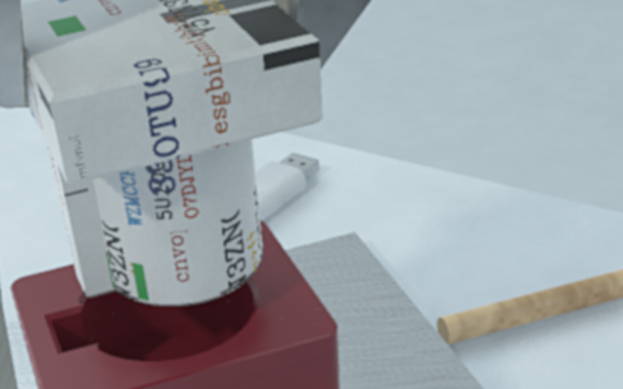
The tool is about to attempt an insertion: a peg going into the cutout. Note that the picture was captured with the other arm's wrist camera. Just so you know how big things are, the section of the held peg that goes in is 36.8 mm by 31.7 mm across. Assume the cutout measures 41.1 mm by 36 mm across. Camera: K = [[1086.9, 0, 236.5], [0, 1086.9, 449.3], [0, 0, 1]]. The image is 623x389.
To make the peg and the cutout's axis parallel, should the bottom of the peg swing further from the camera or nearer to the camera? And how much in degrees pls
Further, 0.8 degrees
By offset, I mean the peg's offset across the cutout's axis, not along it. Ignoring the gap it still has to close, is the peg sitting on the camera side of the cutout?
No
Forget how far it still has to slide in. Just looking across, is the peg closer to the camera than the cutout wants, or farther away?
farther away
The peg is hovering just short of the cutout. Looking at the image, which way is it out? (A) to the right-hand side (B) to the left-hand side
A
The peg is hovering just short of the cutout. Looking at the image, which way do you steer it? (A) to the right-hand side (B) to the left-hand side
B
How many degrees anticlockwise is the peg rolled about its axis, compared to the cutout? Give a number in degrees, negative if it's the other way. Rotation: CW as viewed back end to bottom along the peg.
1.3
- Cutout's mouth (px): [166, 303]
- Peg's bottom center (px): [183, 263]
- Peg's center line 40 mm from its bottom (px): [155, 68]
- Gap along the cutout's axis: 7.6 mm
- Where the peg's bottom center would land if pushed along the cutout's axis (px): [188, 295]
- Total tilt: 0.9 degrees
